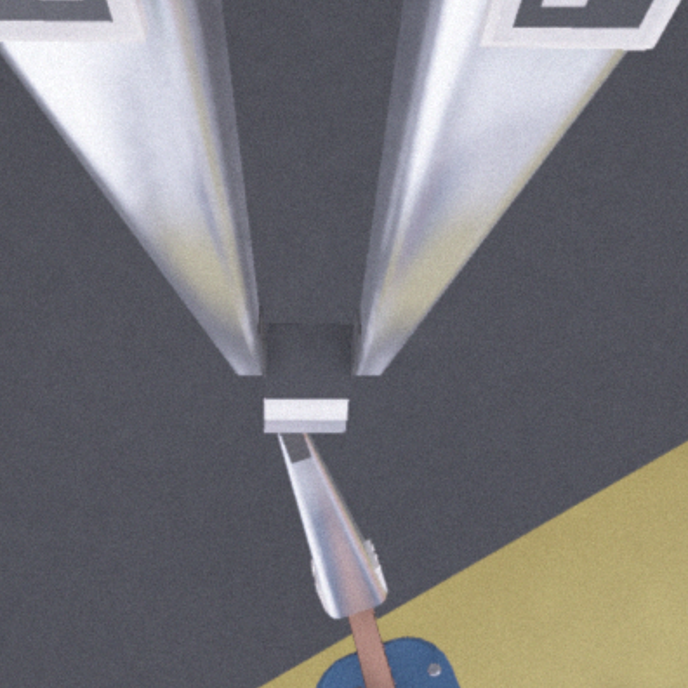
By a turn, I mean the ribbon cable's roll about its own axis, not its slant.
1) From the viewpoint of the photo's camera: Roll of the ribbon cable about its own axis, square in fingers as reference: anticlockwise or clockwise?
anticlockwise
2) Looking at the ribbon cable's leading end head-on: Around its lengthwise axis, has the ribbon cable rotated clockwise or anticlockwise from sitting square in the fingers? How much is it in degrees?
clockwise, 6°
